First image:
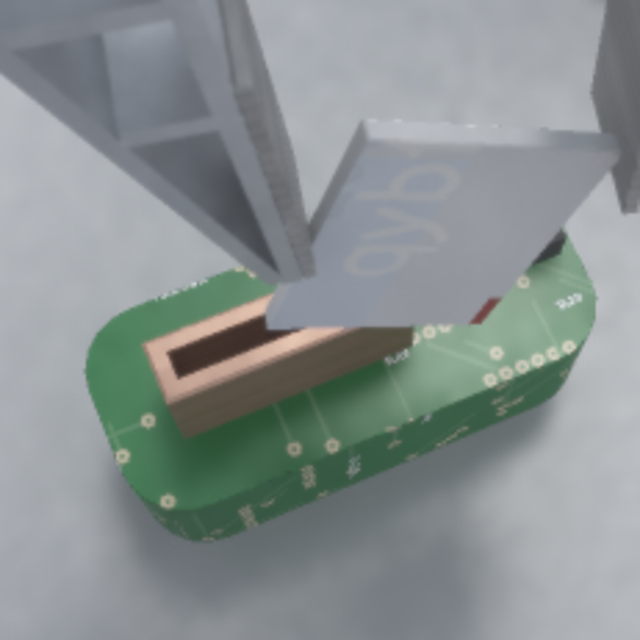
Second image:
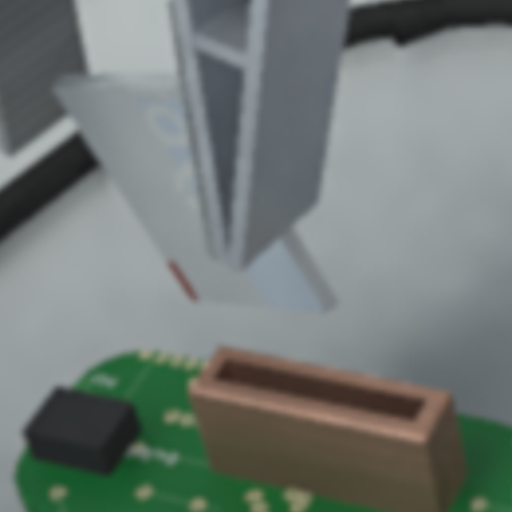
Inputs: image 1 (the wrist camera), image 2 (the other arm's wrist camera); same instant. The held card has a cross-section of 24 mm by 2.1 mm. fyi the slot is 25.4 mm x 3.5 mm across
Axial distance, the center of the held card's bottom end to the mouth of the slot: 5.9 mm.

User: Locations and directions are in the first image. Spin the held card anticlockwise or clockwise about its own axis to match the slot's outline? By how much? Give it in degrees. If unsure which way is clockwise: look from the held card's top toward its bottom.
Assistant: Anticlockwise, 13°

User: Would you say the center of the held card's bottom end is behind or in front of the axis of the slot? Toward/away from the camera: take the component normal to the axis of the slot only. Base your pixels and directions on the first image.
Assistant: In front

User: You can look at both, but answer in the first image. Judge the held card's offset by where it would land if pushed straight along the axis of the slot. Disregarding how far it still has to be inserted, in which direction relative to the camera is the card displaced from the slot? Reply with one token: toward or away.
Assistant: toward

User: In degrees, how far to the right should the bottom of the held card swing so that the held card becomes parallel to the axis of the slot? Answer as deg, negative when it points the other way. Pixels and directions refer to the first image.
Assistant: +19

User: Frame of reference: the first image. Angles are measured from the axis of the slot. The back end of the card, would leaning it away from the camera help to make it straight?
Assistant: No

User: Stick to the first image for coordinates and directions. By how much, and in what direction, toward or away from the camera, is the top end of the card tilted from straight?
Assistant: 7° away from the camera
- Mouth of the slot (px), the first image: (281, 322)
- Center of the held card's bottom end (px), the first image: (375, 318)
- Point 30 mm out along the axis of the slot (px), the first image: (258, 193)
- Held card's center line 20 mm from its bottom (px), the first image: (446, 214)
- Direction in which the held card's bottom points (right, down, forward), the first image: [-0.37, 0.39, 0.84]
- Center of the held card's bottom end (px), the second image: (263, 302)
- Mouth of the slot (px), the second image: (318, 389)
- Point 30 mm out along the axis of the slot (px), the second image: (268, 183)
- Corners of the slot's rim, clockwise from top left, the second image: (226, 358), (427, 399), (415, 422), (211, 379)
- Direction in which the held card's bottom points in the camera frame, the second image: [0.40, 0.81, 0.44]
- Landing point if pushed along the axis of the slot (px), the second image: (273, 339)
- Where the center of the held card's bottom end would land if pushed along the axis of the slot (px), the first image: (375, 339)

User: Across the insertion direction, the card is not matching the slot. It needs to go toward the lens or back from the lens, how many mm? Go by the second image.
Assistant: Toward the lens, 10 mm.

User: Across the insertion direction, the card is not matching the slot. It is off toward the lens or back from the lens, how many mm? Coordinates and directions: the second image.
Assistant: Back from the lens, 10 mm.
